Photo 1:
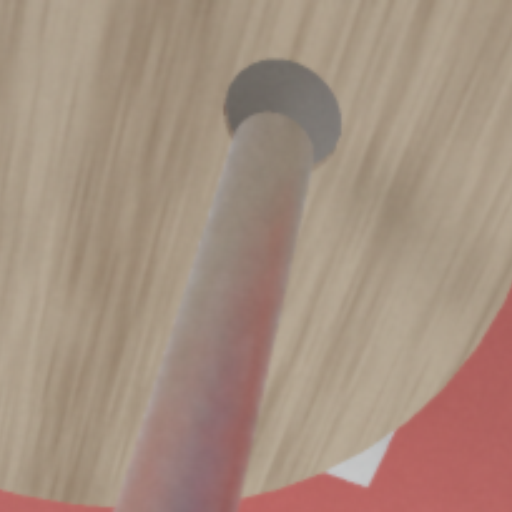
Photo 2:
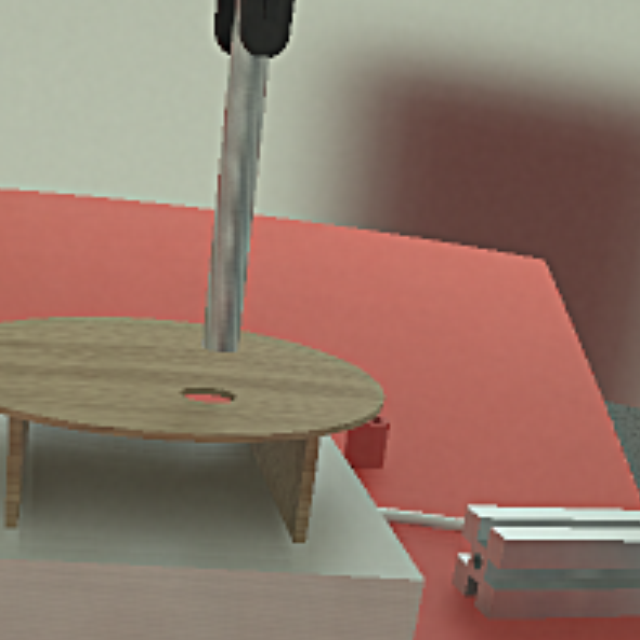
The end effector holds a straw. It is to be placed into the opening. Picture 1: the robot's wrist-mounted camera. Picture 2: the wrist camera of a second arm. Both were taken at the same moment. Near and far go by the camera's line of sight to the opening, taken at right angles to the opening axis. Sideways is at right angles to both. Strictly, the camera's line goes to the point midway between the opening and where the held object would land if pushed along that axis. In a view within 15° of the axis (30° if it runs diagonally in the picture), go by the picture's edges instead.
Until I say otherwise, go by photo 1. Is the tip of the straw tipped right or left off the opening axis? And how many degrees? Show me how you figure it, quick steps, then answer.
Tip at (273, 153)
50 mm back along its center line: (195, 443)
If it were straight, that would be at (193, 444)
The difference has a component of 1.7 px right
At about 13.05 px/mm, that's 1.7 / 13.05 = 0.1 mm
Its rear end leans asin(0.1 / 50) = 0° that way
Answer: 0°
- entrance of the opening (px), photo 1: (283, 119)
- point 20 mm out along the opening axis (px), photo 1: (259, 206)
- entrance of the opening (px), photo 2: (208, 394)
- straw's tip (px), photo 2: (220, 347)
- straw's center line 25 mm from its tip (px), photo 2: (231, 242)
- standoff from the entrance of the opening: 11.5 mm
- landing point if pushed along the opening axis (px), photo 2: (215, 395)
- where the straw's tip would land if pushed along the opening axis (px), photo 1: (286, 105)
